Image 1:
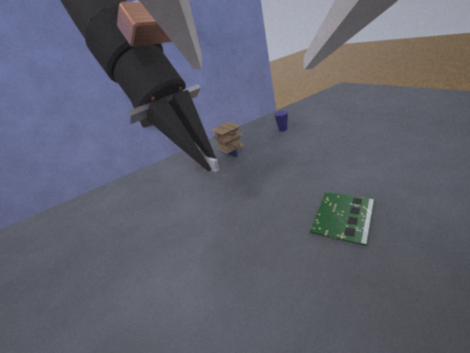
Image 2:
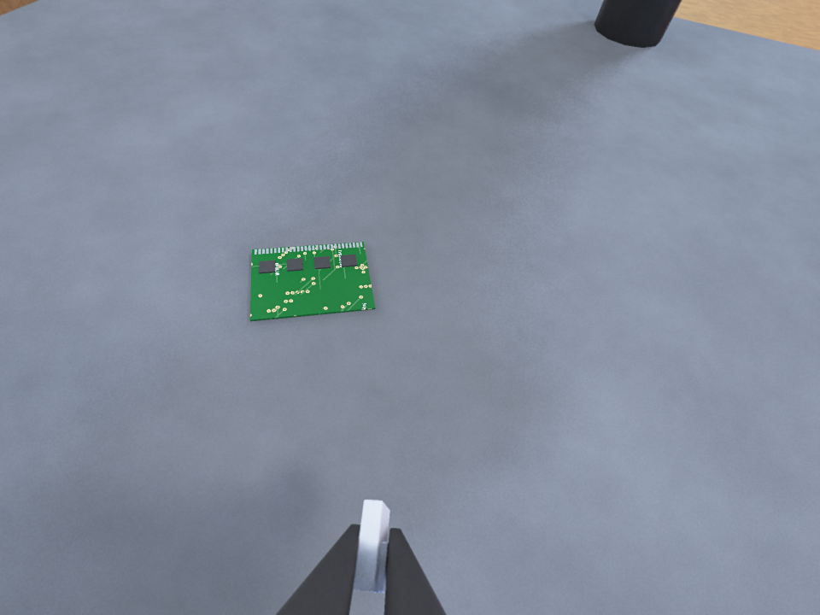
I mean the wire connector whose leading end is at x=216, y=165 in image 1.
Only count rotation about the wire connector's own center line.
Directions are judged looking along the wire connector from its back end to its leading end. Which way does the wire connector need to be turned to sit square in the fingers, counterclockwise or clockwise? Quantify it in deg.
Clockwise, 11°
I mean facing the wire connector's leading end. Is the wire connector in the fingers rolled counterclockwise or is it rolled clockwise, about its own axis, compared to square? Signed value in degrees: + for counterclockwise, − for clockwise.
-11
